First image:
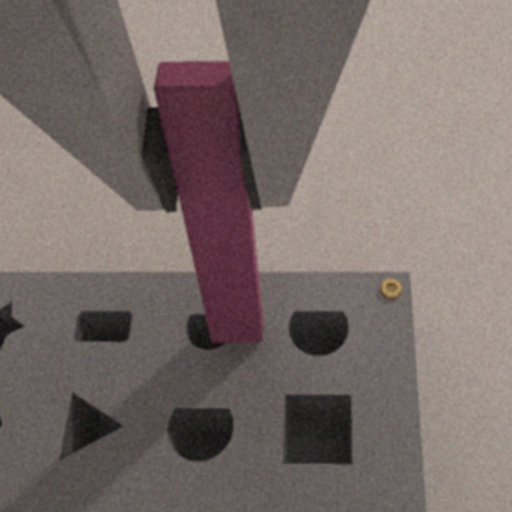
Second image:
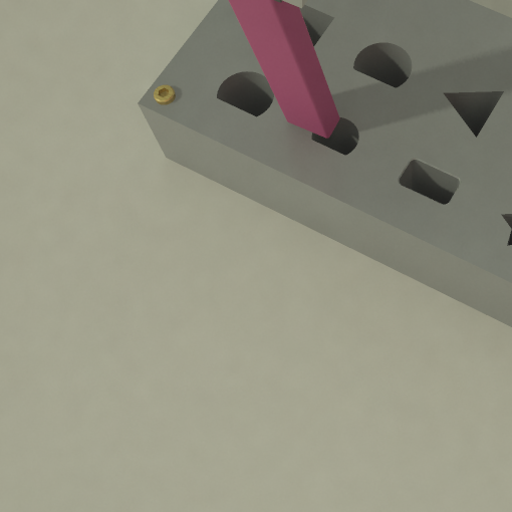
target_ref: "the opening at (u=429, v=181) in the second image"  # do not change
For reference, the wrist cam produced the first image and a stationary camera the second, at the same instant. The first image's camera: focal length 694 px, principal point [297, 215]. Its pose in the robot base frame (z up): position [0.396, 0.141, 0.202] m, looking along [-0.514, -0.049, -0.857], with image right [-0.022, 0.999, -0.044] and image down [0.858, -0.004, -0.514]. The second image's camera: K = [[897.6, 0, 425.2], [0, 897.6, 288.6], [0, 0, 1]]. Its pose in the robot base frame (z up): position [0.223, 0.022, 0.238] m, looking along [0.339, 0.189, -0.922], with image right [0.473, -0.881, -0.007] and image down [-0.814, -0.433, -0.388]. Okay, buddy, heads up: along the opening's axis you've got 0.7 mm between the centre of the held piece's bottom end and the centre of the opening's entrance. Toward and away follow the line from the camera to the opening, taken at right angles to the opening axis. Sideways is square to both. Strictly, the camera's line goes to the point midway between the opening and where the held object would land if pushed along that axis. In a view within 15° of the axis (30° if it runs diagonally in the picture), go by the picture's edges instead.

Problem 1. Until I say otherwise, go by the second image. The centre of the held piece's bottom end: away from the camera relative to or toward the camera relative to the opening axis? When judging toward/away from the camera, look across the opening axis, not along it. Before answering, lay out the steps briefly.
The second image: leading end at [313, 120], opening at [429, 181]
The first image: leading end at [237, 331], opening at [102, 326]
Let g be the gap along the axis, d the offset away from the second image's camera, and s the offset to the right in the second image
s ≈ -29.0 mm
In the second image it looks 16.7 mm out along the axis: 0.5 g + 0.86 d + 0.11 s = 16.7
In the first image it looks -22.2 mm out along the axis: 0.47 g - 0.88 d + 0.1 s = -22.2
Solving: g = 1.1 mm, d = 22.5 mm
So: Away
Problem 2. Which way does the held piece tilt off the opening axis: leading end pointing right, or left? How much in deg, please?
5 degrees right
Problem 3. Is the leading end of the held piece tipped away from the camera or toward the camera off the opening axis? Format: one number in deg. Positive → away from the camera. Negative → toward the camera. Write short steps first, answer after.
If it were straight, the held piece would be seen about 34° from end-on
It's seen about 31° from end-on
Its back end leans 34 - 31 = 3° toward the camera, so its leading end points away from the camera
So: 3
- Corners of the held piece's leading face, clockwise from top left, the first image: [215, 321], [261, 321], [260, 341], [213, 341]
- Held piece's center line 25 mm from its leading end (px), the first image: [229, 281]
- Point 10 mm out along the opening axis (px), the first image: [91, 311]
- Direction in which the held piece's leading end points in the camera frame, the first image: [0.01, 0.61, 0.79]
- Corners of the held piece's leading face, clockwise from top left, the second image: [299, 103], [338, 119], [328, 137], [289, 121]
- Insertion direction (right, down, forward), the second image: [0.01, 0.39, 0.92]
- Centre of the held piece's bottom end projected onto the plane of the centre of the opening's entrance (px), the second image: [314, 121]
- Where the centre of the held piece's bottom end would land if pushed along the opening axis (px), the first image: [238, 332]
